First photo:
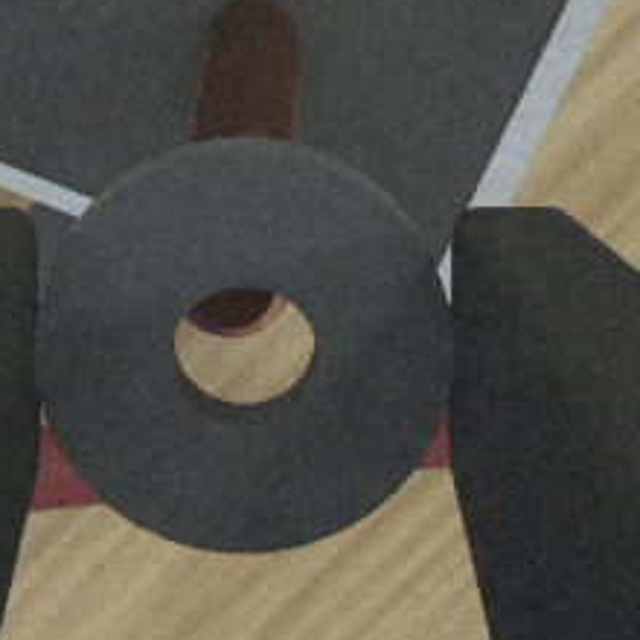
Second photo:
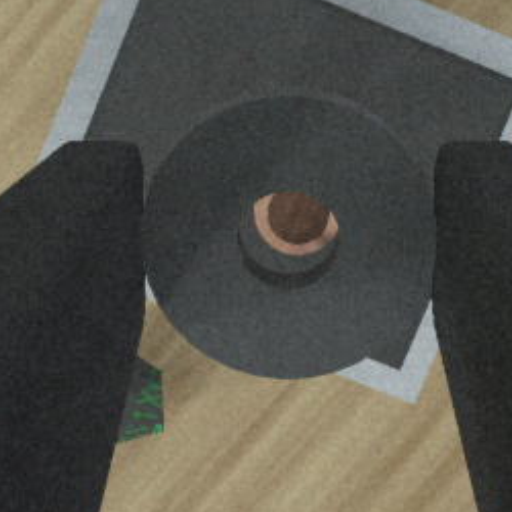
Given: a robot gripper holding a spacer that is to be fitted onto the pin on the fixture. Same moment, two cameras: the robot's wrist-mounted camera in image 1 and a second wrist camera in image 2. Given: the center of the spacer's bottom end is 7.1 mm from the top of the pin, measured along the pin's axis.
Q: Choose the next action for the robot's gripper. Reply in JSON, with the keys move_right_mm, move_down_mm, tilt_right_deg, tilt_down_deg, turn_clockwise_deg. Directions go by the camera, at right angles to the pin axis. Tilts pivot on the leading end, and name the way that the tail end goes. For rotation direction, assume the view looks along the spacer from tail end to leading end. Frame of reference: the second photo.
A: {"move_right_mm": 1.0, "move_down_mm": 0.0, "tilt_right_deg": 2, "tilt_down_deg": -8, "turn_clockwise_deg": 0}
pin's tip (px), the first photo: [230, 288]
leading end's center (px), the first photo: [244, 336]
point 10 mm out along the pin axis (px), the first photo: [224, 357]
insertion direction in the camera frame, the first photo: [0.03, -0.38, 0.93]
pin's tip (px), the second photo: [298, 213]
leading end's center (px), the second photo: [288, 226]
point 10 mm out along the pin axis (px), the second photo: [302, 230]
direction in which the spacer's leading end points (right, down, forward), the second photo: [0.00, -0.25, 0.97]
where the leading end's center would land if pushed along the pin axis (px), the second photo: [286, 214]
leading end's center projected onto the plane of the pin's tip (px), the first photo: [247, 287]
